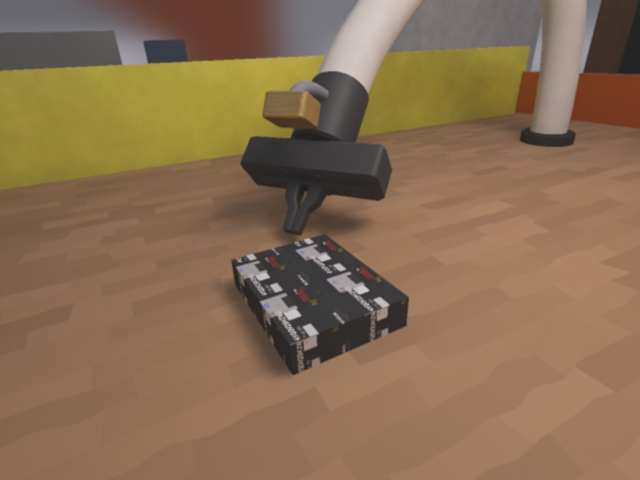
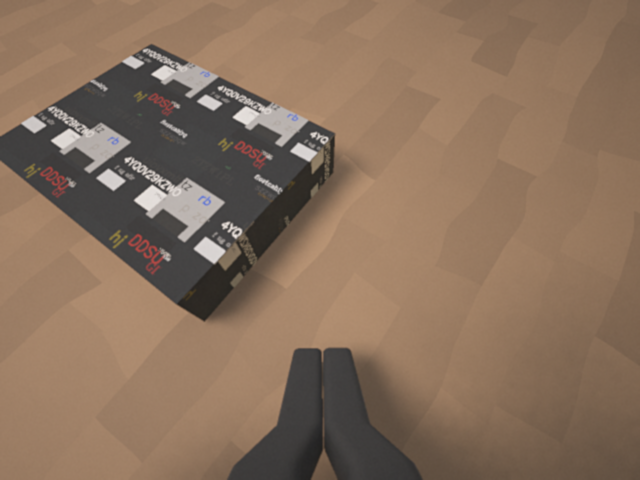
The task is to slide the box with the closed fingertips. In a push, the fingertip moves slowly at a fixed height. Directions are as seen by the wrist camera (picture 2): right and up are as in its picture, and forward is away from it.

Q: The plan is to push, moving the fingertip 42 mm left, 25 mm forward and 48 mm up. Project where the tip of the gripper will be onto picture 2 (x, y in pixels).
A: (216, 217)

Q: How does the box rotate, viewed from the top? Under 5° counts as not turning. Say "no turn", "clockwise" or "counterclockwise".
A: no turn
